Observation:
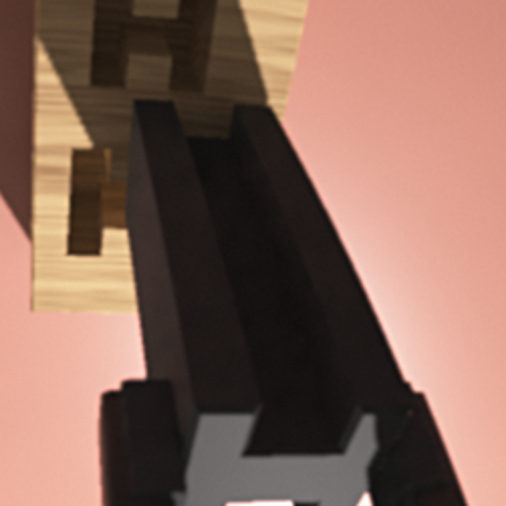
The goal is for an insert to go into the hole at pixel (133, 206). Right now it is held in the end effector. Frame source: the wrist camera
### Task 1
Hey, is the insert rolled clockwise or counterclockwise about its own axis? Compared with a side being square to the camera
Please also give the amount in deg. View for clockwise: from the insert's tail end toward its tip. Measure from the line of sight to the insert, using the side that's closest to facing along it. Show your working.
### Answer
Across its tip, its midline runs from (132, 157) to (255, 162)
Square to the camera, that would run from (135, 177) to (255, 142)
So it's rolled about 22° clockwise
Answer: Clockwise, 22 degrees

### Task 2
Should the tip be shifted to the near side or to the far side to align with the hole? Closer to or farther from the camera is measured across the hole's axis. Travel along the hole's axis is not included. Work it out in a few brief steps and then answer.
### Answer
Tip at (195, 159), hole at (133, 206)
Gap along the axis ≈ 0.2 mm
Pushed straight in, it lands at (195, 159)
Its miss has a component of 33.5 px to the near side
Scale that way ≈ 3.0 px/mm
Offset = 33.5 / 3.0 = 11.2 mm
Answer: Far side

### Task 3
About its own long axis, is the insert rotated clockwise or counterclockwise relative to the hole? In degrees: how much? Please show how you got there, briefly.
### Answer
Across its tip, its midline runs from (132, 157) to (255, 162)
Matched to the hole, that would run from (132, 156) to (255, 164)
So it's rolled about 2° counterclockwise
Answer: Counterclockwise, 2 degrees

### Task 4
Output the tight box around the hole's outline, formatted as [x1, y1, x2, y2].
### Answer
[66, 148, 206, 260]

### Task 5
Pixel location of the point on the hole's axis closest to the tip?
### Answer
(133, 207)
